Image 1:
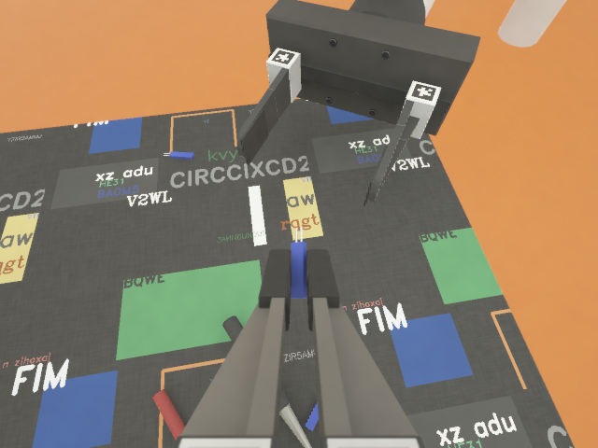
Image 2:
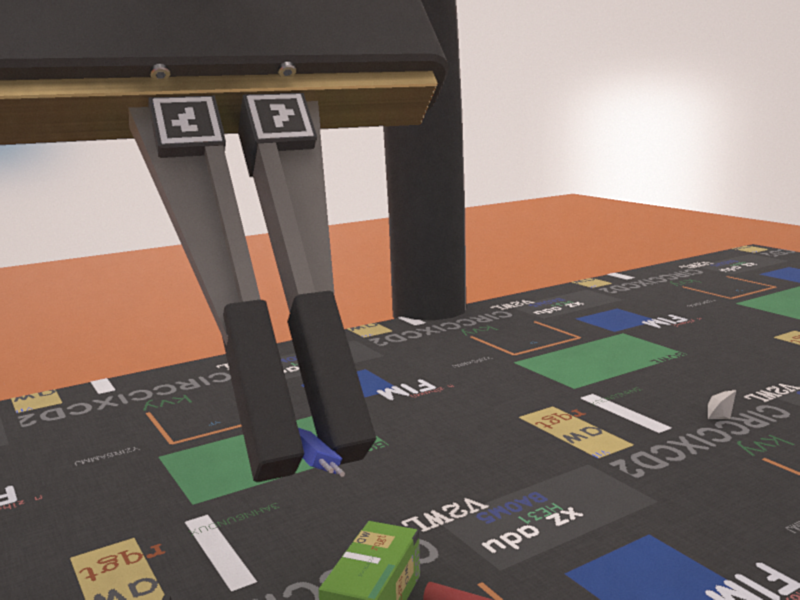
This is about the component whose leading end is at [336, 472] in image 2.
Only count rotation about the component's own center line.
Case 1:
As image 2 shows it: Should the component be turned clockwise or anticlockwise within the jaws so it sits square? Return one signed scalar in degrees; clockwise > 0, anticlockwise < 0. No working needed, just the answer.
-28
